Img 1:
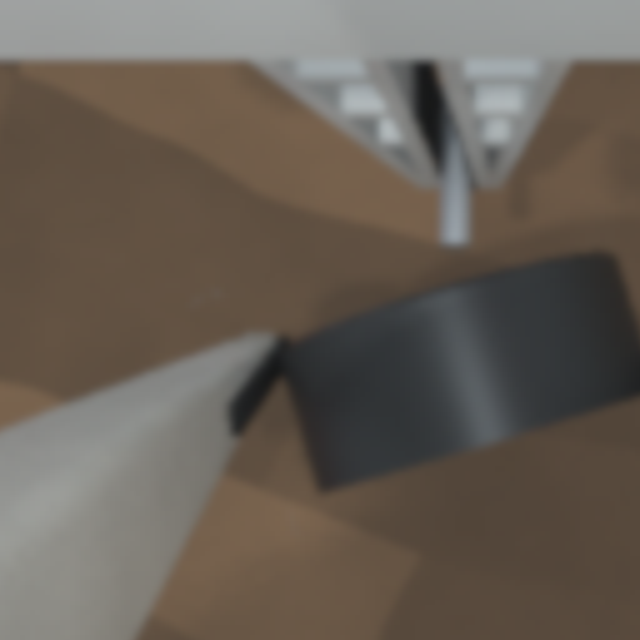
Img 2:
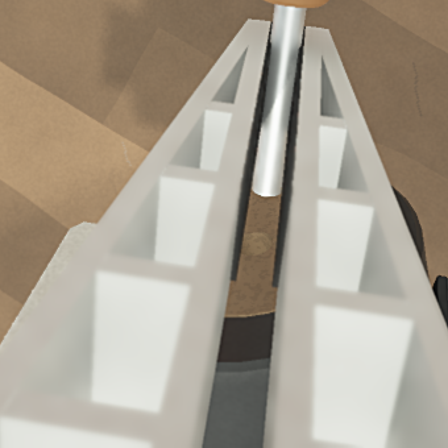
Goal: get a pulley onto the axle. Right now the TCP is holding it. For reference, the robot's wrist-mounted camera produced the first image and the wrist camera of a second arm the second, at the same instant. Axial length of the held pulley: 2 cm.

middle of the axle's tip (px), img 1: (455, 245)
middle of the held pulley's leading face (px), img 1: (449, 304)
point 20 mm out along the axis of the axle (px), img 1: (453, 386)
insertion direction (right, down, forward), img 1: [0.00, -0.98, 0.22]
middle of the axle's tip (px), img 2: (266, 189)
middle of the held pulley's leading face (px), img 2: (254, 243)
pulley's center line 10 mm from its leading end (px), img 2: (267, 297)
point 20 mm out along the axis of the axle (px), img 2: (250, 307)
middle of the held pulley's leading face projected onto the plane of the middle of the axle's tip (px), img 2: (261, 191)
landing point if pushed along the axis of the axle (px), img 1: (450, 244)
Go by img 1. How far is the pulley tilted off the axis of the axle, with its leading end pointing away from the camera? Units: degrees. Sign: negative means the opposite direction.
-6
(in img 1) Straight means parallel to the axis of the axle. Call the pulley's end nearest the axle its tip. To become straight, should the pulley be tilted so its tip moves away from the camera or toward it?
It should be tilted so its tip moves away from the camera.
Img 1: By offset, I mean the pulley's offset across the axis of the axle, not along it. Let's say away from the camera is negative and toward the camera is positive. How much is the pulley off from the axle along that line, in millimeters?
+0.8 mm
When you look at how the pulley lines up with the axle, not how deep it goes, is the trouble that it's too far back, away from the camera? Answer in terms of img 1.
No
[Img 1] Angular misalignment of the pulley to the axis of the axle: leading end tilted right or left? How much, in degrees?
18° left
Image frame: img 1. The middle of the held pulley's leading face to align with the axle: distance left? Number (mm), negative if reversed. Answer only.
-0.7
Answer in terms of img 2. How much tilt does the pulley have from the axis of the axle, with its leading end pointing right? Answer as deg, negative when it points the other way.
-17
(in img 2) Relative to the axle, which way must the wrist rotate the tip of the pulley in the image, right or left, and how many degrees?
Right, 17 degrees
